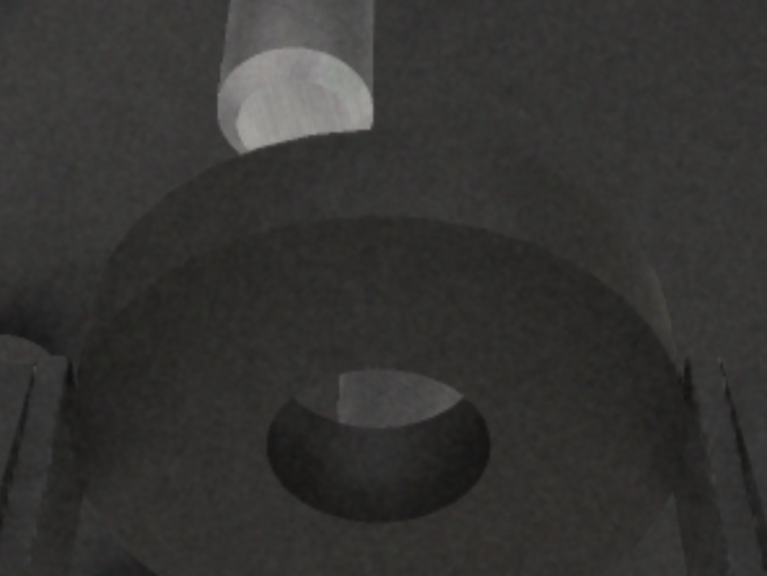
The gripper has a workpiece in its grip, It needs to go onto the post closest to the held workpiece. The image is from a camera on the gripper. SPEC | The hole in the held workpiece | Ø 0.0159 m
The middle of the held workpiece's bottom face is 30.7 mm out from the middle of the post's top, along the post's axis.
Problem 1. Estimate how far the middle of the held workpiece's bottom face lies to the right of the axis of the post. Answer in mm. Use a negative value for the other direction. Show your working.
Leading end at [378, 354], post at [294, 125]
Gap along the axis ≈ 30.7 mm
Pushed straight on, it lands at [378, 107]
Its miss has a component of 83.5 px to the right
Scale that way ≈ 11.09 px/mm
Offset = 83.5 / 11.09 = 7.5 mm
Answer: 7.5
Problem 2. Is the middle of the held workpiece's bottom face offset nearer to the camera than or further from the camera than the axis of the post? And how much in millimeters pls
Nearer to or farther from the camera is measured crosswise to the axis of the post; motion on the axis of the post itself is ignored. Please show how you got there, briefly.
Leading end at [378, 354], post at [294, 125]
Gap along the axis ≈ 30.7 mm
Pushed straight on, it lands at [378, 107]
Its miss has a component of 20.6 px nearer to the camera
Scale that way ≈ 8.83 px/mm
Offset = 20.6 / 8.83 = 2.3 mm
Answer: nearer, 2.3 mm
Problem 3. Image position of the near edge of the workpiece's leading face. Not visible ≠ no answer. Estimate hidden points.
[391, 127]
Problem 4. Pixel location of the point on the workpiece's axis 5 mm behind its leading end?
[378, 405]
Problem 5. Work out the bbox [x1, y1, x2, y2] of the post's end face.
[237, 79, 350, 169]
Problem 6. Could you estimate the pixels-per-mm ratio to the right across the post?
11.1
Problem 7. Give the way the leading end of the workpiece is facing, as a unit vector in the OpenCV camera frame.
[0.00, -0.57, 0.82]
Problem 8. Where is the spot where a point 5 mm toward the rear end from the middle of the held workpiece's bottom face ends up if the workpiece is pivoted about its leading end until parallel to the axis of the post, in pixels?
[378, 404]
